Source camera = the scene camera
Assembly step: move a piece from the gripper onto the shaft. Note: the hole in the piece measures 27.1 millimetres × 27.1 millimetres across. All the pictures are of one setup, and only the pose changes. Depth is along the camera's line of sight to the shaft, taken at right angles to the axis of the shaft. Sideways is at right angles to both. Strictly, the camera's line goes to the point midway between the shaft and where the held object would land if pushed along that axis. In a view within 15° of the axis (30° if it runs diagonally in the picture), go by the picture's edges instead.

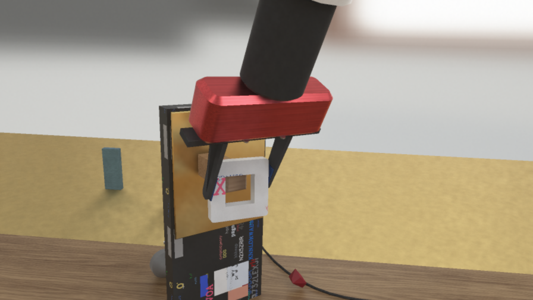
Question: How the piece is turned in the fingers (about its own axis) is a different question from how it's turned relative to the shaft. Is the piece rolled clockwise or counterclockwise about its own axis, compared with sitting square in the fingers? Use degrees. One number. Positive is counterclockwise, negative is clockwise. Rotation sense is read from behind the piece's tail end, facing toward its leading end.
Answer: 0
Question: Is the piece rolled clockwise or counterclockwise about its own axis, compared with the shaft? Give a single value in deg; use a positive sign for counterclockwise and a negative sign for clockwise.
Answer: -1
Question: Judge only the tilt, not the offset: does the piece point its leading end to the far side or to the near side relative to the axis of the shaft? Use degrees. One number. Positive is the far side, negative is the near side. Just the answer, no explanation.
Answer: 11
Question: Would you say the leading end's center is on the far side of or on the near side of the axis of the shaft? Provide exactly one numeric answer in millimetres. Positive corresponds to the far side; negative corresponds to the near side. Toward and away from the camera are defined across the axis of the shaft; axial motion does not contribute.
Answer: -1.3

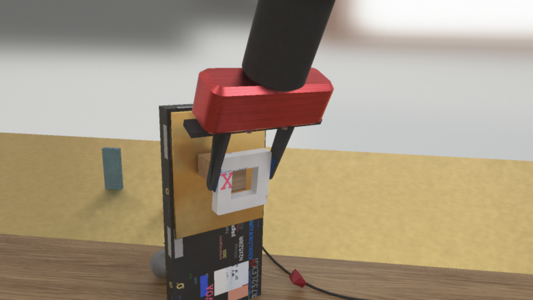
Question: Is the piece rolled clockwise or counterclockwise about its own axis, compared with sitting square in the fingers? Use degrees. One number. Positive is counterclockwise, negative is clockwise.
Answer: 0
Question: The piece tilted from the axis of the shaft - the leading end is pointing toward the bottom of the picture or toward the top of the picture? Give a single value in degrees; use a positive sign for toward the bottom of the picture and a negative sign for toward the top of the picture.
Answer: -4
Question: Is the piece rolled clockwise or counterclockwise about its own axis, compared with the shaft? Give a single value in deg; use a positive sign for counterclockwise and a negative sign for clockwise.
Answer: 0
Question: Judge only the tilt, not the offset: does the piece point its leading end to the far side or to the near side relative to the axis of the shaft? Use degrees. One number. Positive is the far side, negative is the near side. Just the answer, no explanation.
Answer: -4
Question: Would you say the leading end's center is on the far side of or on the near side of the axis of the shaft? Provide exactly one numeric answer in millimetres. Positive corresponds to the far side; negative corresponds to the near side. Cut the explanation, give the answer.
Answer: -1.4

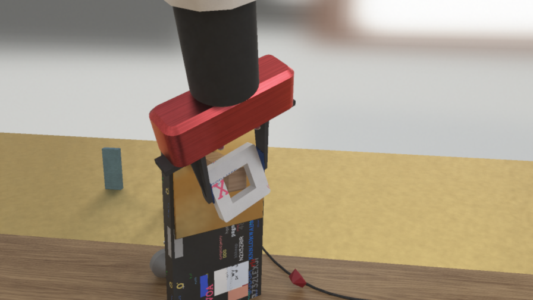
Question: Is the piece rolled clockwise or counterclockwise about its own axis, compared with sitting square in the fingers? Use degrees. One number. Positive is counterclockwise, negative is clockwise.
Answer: 0
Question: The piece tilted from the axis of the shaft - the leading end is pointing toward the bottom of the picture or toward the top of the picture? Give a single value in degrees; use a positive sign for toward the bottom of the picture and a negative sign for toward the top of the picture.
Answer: 2
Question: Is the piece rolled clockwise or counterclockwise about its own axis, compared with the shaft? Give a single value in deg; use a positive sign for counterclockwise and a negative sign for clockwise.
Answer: 21
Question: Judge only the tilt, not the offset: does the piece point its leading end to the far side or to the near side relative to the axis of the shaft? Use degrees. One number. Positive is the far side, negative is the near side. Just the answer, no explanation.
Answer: -1
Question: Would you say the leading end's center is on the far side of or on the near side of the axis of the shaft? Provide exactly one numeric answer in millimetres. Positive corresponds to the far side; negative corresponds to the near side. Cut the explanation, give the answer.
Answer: -3.8

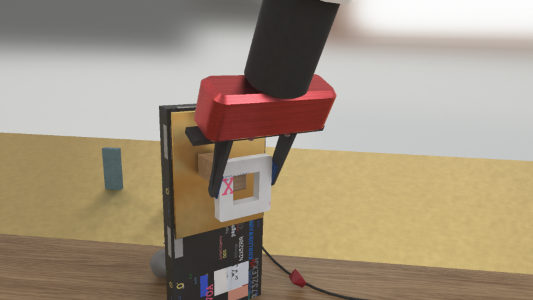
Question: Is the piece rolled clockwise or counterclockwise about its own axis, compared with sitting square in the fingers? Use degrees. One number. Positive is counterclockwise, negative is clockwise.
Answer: 0
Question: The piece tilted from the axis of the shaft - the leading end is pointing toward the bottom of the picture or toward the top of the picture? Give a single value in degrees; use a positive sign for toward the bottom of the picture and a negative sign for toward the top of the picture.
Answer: 0
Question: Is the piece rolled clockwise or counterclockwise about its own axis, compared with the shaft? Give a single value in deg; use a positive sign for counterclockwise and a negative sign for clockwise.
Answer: 0
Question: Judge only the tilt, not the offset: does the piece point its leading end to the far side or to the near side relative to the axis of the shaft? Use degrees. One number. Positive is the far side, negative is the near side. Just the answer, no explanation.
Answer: 0
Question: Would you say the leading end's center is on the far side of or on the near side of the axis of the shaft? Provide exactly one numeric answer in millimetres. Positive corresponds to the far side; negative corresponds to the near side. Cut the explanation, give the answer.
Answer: 1.5

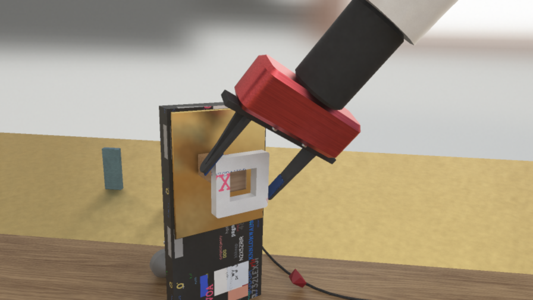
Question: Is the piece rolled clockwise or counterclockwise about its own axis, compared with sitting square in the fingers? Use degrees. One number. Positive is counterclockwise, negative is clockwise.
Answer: 29
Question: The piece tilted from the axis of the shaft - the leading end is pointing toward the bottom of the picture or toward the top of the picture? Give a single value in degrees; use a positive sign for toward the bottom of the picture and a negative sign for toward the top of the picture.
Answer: 0
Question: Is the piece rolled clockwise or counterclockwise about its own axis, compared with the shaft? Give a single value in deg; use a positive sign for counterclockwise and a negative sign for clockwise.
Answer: 0
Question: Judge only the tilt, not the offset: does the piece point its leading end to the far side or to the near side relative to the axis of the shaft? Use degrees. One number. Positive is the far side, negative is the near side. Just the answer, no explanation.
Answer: 0
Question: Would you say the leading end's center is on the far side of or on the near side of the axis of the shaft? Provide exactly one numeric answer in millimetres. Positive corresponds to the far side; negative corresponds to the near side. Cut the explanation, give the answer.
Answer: -2.4
